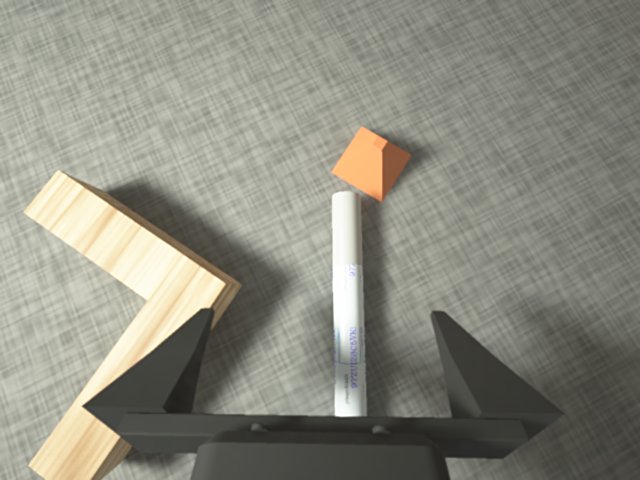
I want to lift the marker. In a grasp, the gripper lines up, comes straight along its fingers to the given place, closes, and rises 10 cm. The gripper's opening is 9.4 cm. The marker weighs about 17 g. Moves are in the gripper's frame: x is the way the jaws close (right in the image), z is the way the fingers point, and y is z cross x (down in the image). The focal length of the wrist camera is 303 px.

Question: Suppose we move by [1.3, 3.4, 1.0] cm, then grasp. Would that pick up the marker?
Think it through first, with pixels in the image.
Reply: Open fingertips: [258, 333] and [435, 336]
Their height above the table: 0.9 cm
Way in: clear.
The fingers overlap it by 1.3 cm from their tips.
Width at the pads: 1.5 cm
Once gripped, the pads press on it head-on.
Weight: about 17 g
Center of mass: [349, 321]
The pads can hold that.
Answer: Yes.

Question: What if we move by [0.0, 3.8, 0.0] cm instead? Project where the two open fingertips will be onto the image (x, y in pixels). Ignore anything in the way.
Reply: [231, 354] and [414, 357]

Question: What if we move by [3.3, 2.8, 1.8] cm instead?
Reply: [296, 315] and [472, 318]

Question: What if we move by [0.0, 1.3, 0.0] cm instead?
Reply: [220, 326] and [424, 329]

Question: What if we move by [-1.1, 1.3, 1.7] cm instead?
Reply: [207, 297] and [393, 299]
